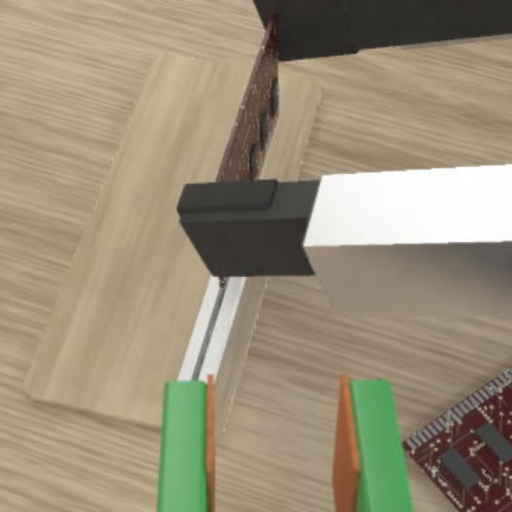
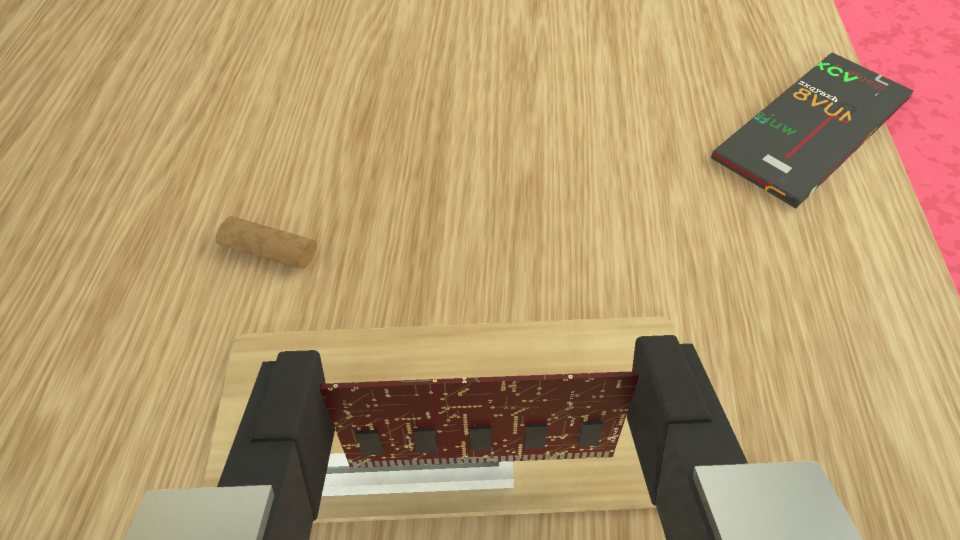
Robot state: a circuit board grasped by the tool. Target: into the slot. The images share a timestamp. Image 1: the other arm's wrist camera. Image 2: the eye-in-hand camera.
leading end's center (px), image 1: (250, 197)
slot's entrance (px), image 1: (224, 282)
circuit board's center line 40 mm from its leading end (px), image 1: (246, 106)
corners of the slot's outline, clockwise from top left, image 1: (249, 194), (255, 195), (197, 380), (190, 379)
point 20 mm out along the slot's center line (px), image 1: (223, 244)
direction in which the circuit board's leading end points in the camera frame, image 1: [0.05, 0.50, 0.87]
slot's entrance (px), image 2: (369, 468)
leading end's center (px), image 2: (481, 460)
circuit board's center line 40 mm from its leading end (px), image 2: (479, 386)
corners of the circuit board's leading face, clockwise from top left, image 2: (356, 462), (606, 452), (607, 457), (355, 468)
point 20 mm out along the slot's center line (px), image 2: (358, 439)
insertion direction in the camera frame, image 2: [0.02, 0.60, 0.80]
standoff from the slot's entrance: 3.9 mm
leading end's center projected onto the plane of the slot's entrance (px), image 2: (481, 465)
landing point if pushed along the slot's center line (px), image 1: (250, 204)

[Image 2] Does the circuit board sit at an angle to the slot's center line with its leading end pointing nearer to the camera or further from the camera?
nearer

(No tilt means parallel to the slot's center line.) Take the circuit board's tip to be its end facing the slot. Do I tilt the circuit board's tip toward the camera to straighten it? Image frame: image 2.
No.

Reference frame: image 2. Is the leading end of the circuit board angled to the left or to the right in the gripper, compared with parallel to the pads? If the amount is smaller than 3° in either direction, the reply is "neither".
neither
